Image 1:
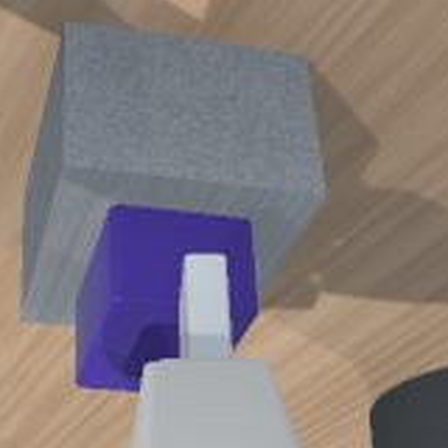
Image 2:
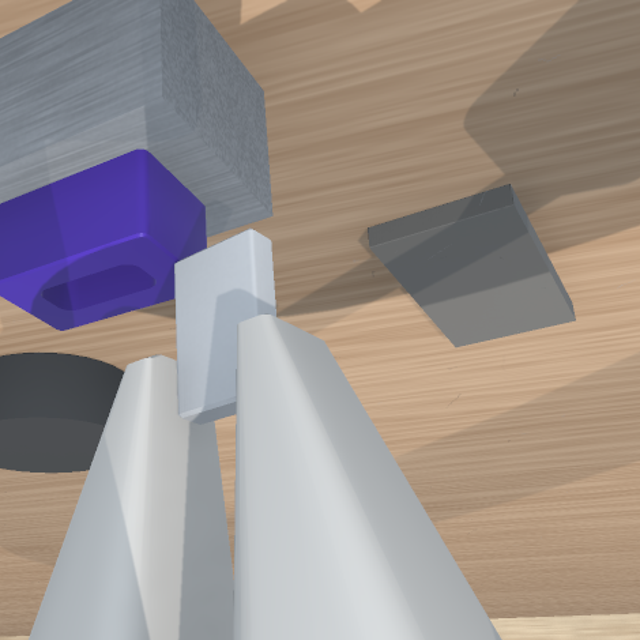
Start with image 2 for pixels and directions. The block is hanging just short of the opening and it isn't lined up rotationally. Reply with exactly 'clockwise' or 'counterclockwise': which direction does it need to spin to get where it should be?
clockwise
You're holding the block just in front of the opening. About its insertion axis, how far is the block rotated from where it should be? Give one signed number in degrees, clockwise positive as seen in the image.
-12°
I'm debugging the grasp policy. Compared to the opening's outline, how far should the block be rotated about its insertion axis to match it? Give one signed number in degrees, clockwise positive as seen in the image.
12°
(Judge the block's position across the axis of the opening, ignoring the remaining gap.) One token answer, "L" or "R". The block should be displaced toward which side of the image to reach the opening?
L
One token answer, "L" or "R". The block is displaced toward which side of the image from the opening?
R
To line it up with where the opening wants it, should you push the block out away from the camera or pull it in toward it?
Push out
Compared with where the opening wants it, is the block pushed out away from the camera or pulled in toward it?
Pulled in
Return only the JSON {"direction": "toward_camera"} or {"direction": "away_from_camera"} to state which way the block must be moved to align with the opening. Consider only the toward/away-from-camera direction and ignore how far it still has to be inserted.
{"direction": "away_from_camera"}
